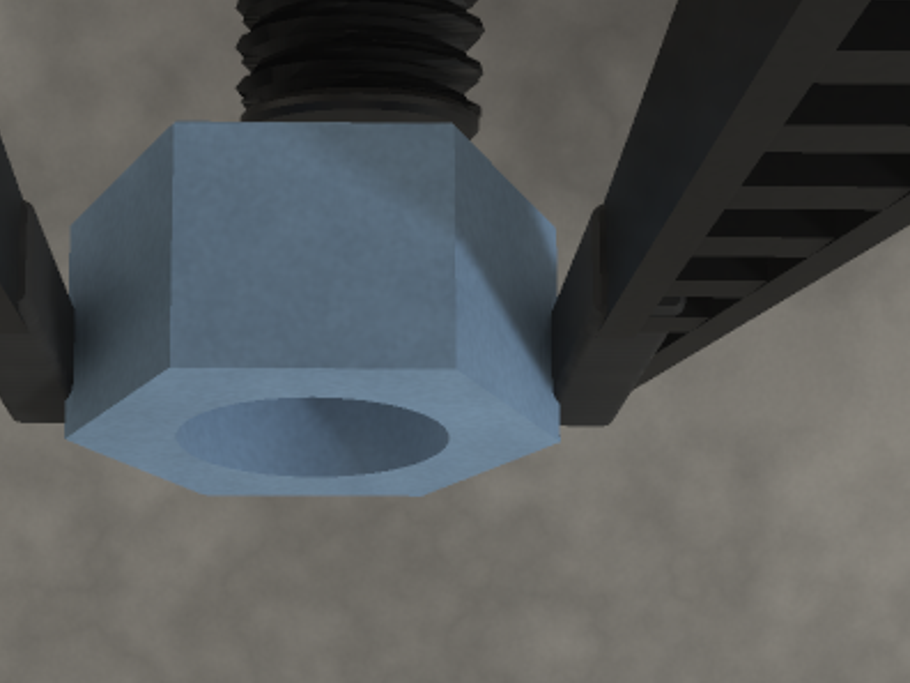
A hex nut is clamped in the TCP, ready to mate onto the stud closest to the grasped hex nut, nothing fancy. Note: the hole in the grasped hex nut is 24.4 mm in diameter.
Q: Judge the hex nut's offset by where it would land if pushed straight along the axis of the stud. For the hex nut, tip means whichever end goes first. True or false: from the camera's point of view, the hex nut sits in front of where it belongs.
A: True
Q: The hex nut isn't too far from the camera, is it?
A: No, it isn't.
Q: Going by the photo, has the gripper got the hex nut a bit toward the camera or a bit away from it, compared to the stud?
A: A bit toward the camera, 8.7 mm.
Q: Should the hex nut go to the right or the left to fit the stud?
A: It should go to the right.
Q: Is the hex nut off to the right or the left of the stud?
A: It's off to the left.
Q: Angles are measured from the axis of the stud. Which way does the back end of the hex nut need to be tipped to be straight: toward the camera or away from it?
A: The back end needs to be tipped away from the camera.
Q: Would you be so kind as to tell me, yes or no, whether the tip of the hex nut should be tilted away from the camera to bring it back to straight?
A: No
